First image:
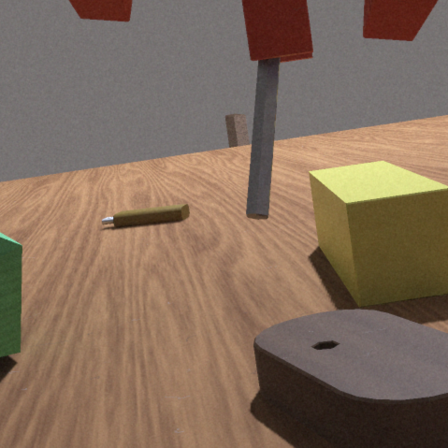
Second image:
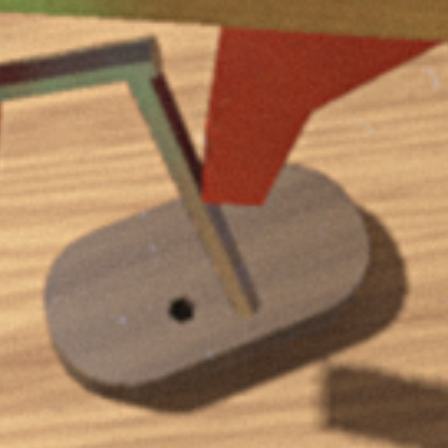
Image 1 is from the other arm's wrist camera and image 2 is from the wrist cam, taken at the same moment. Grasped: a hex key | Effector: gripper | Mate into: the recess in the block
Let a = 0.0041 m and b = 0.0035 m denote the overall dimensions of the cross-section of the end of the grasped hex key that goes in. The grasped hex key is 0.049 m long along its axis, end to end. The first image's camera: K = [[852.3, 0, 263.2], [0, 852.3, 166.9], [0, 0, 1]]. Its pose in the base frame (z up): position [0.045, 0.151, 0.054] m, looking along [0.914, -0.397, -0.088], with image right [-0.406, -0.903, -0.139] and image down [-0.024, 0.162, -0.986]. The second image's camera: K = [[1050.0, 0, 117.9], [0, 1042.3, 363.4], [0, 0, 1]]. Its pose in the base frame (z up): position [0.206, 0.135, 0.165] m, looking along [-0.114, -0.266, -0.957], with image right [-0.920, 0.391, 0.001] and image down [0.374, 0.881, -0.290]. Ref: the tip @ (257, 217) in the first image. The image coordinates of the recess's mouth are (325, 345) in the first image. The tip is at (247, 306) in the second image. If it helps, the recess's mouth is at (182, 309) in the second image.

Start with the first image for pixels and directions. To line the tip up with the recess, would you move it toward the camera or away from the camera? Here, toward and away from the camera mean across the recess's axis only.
Away
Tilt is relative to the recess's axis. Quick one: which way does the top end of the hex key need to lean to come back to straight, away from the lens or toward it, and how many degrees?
Toward the lens, 20°
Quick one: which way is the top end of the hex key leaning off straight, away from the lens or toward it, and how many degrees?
Away from the lens, 20°
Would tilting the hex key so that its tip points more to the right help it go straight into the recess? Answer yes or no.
yes
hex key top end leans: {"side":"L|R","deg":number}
{"side":"R","deg":12}
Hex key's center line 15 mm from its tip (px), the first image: (263, 129)
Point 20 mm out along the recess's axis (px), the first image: (309, 232)
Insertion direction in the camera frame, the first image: [0.14, 0.99, 0.09]
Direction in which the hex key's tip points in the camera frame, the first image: [-0.07, 0.97, -0.25]
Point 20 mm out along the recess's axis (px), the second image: (191, 261)
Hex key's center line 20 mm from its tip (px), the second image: (208, 219)
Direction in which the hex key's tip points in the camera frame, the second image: [0.33, 0.47, 0.82]
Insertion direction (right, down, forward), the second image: [0.00, 0.29, 0.96]
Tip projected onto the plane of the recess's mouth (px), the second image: (228, 361)
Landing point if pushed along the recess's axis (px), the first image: (278, 364)
